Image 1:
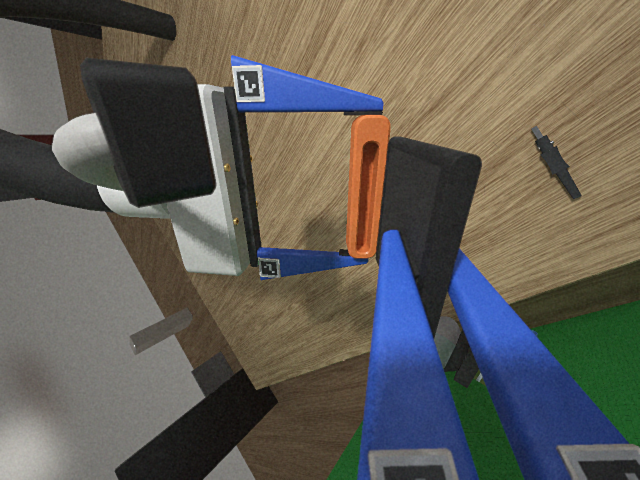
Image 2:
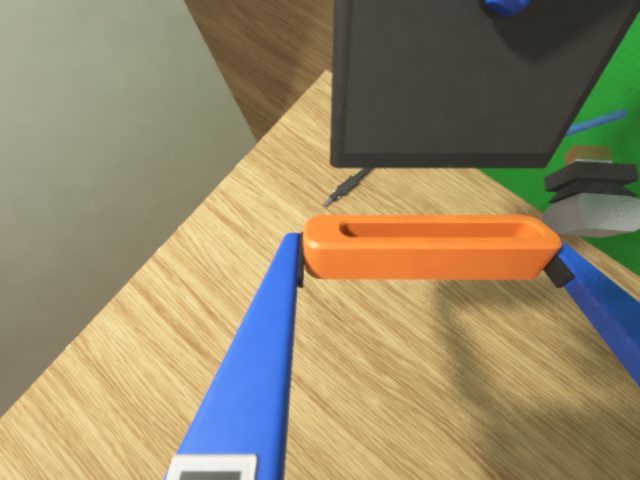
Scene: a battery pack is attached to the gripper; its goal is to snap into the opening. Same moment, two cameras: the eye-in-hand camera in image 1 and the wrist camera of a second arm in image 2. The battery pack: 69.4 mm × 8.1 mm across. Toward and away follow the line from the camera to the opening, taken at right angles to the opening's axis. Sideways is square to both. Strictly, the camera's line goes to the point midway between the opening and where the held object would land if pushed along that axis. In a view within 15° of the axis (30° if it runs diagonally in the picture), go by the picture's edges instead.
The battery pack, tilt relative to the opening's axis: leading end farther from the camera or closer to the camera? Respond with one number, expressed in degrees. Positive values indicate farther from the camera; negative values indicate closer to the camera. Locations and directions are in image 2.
+0.4
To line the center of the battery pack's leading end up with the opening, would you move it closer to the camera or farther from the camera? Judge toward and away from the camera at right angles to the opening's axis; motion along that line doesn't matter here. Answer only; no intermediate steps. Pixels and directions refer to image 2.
closer
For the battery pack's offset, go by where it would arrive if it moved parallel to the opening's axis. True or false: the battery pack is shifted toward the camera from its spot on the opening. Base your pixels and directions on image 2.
False
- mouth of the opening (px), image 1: [367, 203]
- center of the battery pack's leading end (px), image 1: [388, 206]
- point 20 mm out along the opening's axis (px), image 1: [374, 215]
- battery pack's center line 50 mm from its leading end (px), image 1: [425, 252]
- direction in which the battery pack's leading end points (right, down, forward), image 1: [-0.01, -0.44, 0.90]
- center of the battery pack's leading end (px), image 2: [436, 163]
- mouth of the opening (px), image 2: [440, 228]
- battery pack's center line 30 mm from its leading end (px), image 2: [471, 47]
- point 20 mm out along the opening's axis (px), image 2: [460, 175]
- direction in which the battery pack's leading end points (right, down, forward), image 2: [0.00, 0.77, 0.63]
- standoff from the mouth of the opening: 21 mm
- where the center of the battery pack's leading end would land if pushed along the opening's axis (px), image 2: [419, 216]
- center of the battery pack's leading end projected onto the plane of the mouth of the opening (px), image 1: [379, 195]
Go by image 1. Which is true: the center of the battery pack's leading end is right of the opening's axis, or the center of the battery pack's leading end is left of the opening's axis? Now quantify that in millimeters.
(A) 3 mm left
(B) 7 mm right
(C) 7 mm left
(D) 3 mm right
B
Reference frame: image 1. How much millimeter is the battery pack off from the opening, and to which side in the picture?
7 mm to the right
